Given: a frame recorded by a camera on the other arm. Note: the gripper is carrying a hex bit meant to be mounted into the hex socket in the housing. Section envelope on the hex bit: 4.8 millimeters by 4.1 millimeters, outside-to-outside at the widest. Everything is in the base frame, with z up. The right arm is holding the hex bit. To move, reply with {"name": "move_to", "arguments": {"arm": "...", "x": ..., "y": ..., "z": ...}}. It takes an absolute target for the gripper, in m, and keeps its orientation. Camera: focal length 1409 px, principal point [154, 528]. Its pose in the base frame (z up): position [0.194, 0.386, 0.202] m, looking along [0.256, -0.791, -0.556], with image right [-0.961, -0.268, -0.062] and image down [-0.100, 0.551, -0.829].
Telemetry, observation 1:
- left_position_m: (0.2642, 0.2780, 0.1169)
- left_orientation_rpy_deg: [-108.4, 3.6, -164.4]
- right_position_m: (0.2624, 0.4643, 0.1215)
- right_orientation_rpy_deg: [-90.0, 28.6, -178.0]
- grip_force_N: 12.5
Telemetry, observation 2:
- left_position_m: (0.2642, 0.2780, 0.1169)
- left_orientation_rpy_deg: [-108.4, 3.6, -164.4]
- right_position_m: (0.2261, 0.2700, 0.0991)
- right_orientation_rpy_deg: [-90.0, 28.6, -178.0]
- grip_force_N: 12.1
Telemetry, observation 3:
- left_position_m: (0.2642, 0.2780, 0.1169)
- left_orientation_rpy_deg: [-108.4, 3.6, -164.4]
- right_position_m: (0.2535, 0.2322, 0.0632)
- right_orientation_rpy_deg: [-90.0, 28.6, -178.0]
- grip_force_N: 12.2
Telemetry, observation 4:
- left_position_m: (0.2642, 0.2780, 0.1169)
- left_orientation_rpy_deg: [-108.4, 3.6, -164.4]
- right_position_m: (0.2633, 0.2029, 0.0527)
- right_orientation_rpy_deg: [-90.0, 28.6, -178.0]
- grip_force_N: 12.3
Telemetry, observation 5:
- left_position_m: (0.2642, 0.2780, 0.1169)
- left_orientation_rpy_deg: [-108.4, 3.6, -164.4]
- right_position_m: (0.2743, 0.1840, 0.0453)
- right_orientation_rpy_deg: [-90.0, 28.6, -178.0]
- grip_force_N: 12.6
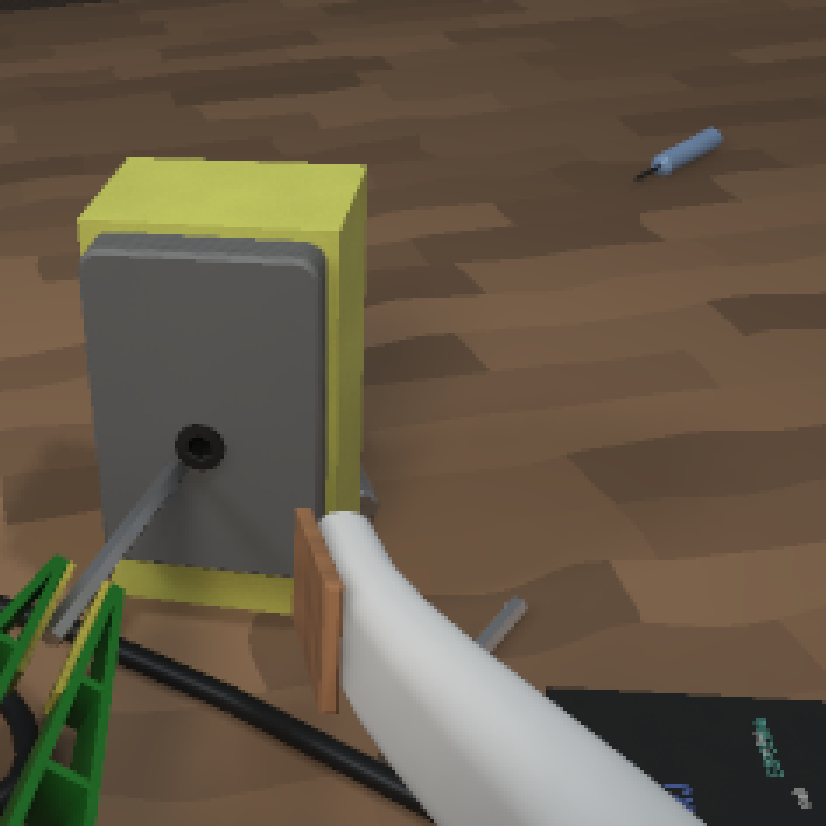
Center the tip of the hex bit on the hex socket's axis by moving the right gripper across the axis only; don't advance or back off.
{"name": "move_to", "arguments": {"arm": "right", "x": 0.2700, "y": 0.1840, "z": 0.0489}}
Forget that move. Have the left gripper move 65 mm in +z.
{"name": "move_to", "arguments": {"arm": "left", "x": 0.2642, "y": 0.2780, "z": 0.1819}}
